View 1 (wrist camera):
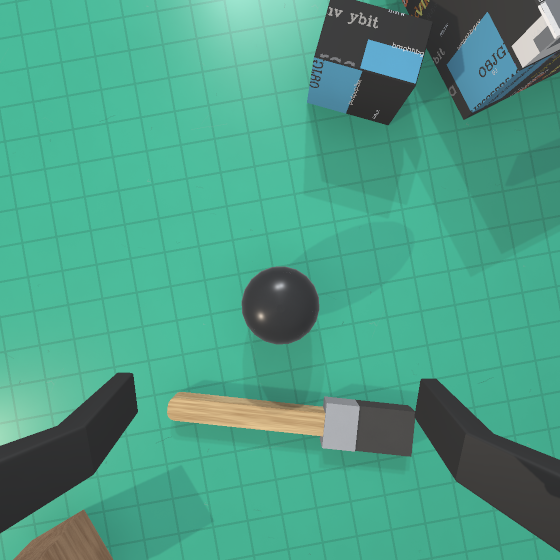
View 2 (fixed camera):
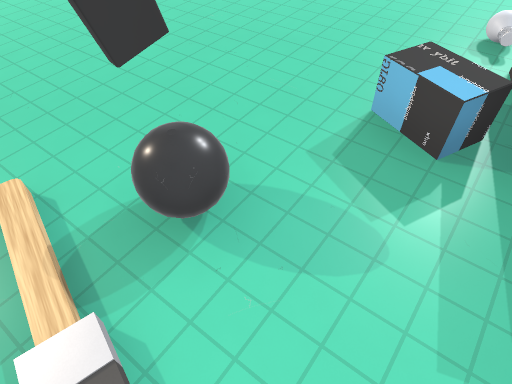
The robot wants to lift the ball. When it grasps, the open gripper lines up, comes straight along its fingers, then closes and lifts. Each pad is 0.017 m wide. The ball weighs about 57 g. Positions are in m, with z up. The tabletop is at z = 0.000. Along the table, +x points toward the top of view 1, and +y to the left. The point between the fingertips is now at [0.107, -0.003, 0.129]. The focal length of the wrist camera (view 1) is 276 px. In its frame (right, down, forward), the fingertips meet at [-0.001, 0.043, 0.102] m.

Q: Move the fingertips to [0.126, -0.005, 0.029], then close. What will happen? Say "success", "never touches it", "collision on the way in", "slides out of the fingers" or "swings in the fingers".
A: success
